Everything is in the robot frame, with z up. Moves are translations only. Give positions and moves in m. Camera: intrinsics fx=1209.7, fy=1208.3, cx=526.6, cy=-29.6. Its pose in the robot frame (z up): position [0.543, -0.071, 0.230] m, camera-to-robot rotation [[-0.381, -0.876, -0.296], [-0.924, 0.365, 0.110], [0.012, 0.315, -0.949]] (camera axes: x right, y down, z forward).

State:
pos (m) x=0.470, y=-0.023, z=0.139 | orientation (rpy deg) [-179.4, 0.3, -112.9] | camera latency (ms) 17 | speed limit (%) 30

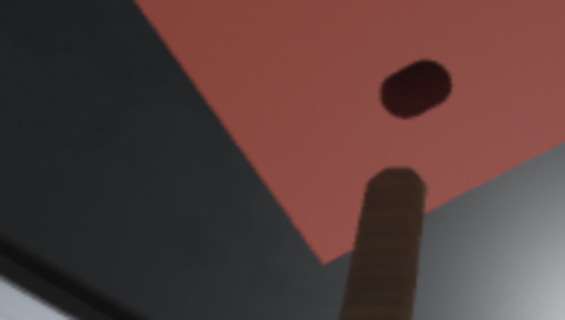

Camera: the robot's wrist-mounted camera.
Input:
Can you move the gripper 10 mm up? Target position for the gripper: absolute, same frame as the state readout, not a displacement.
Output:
x=0.470, y=-0.023, z=0.149
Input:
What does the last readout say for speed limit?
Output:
30%
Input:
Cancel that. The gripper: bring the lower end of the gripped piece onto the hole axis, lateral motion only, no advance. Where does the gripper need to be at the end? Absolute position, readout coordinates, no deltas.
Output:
x=0.470, y=-0.023, z=0.139
